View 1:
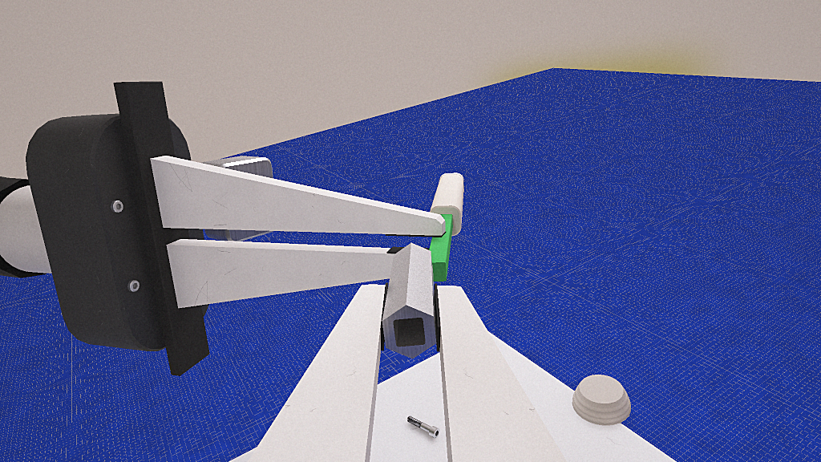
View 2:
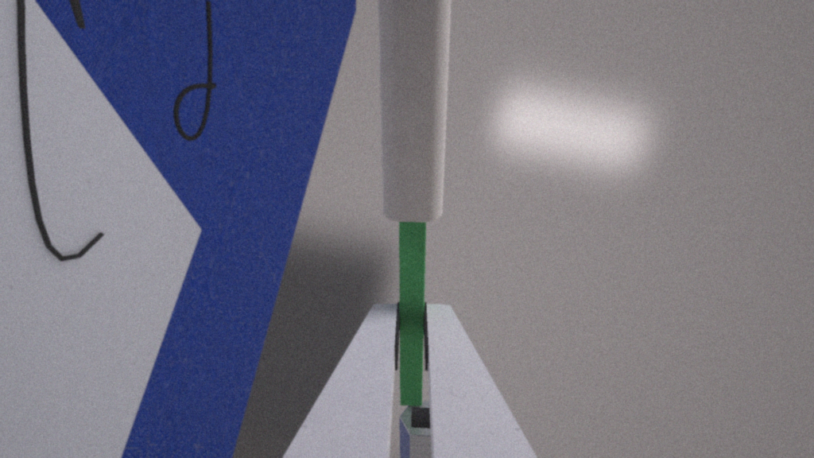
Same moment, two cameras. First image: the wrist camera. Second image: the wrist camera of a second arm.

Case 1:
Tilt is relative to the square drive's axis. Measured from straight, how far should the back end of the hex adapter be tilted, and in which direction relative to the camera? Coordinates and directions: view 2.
5°, toward the camera
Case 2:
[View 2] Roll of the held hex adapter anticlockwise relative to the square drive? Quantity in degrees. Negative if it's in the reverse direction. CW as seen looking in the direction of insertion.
3
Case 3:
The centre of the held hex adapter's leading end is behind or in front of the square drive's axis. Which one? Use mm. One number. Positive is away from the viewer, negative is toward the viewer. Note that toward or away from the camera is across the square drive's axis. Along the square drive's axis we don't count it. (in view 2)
-6.8
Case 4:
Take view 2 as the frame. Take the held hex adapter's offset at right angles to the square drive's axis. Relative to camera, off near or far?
Near
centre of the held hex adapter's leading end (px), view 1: (413, 262)
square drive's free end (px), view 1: (436, 272)
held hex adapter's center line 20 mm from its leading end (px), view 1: (412, 285)
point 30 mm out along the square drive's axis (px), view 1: (428, 311)
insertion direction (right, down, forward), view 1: [0.11, -0.27, 0.96]
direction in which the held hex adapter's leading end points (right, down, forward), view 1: [0.02, -0.26, 0.96]
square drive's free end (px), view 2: (411, 397)
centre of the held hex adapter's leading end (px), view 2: (422, 417)
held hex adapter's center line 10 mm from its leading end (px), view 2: (422, 438)
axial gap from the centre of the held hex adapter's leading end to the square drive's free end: 0.6 mm
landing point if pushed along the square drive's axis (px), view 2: (422, 416)
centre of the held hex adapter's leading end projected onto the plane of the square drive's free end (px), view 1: (413, 262)
